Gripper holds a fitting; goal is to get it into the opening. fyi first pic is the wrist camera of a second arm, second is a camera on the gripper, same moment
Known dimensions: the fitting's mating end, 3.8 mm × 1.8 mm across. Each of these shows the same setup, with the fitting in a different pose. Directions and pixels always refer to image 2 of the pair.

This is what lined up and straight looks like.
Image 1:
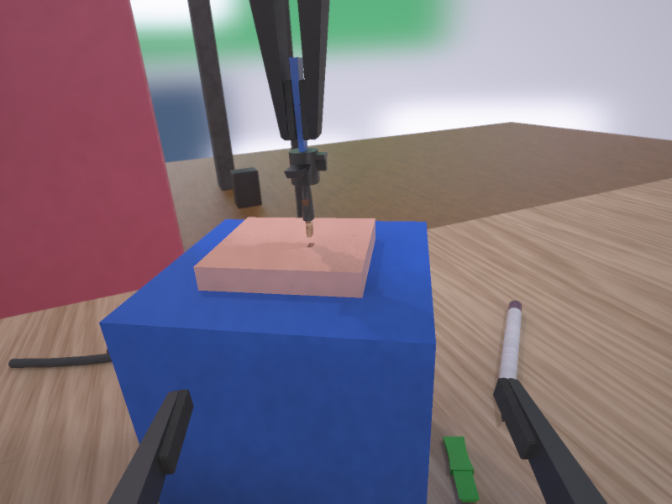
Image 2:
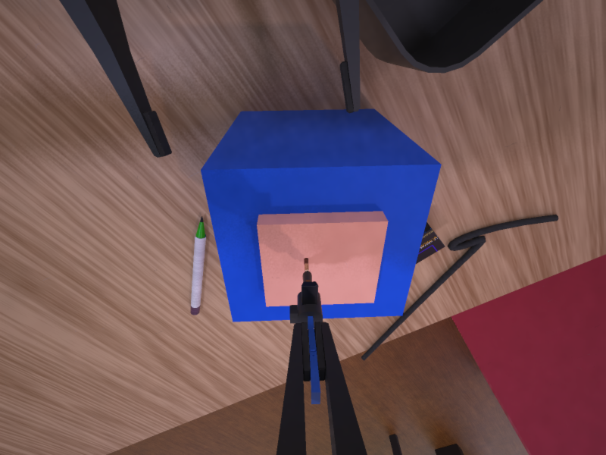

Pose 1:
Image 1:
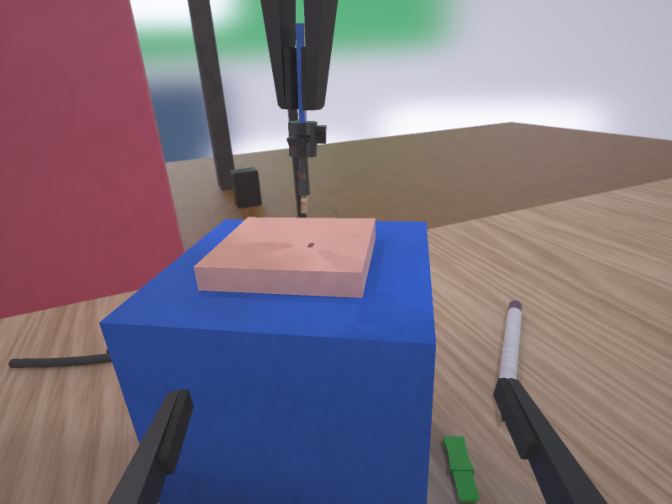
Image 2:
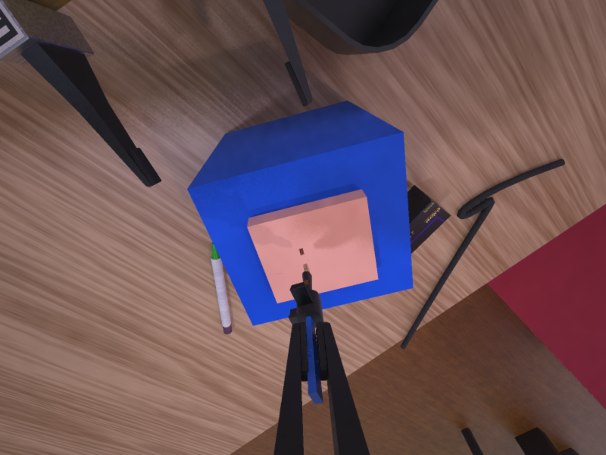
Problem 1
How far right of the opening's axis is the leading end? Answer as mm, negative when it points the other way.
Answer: 1.4

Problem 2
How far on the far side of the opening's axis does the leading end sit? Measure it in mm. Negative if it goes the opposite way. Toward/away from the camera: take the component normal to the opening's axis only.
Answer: -0.4

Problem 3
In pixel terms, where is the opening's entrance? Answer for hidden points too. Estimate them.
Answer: (301, 251)

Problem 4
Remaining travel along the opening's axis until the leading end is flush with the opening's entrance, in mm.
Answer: 13.1 mm

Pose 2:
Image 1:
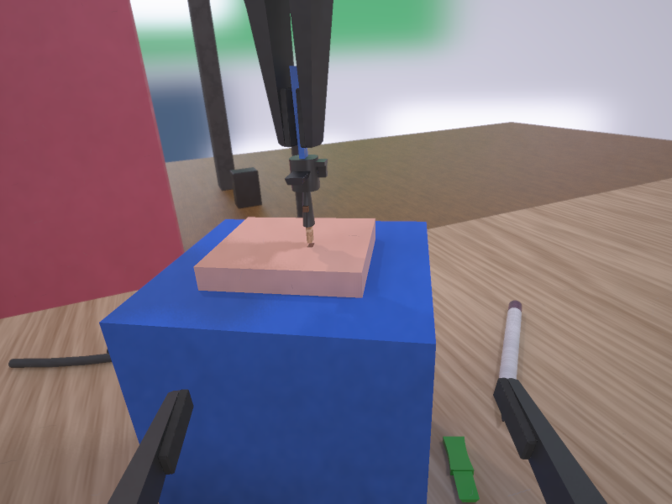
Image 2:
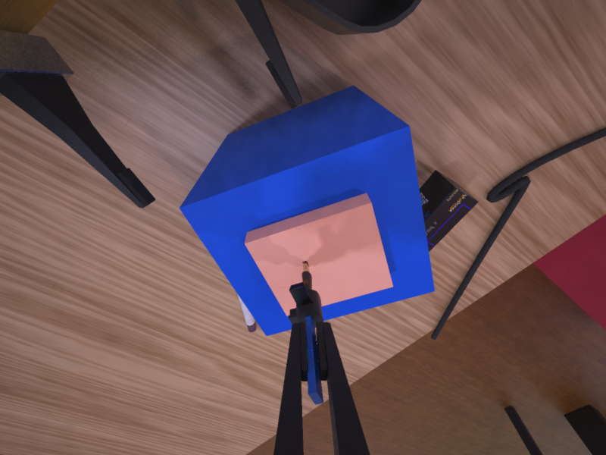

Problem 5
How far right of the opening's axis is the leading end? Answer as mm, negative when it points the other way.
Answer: 0.1

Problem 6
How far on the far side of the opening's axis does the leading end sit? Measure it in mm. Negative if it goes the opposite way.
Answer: 0.0

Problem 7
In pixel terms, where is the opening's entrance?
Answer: (305, 264)

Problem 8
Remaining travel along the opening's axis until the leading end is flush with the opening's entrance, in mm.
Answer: 1.4 mm

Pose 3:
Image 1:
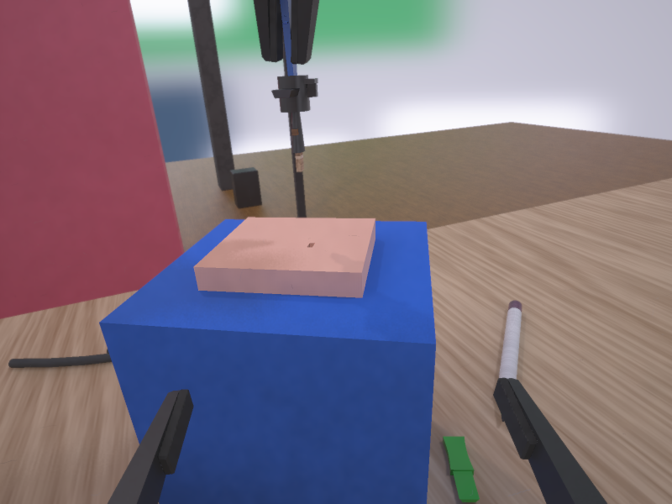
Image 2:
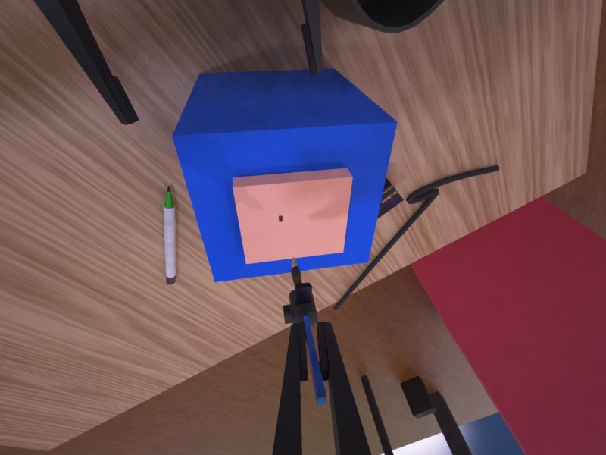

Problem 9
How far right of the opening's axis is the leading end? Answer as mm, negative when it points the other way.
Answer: 2.2

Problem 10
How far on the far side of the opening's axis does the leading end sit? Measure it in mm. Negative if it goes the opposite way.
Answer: 3.7

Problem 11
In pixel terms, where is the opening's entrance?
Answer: (280, 218)

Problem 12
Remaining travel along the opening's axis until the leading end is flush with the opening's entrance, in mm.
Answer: 27.5 mm
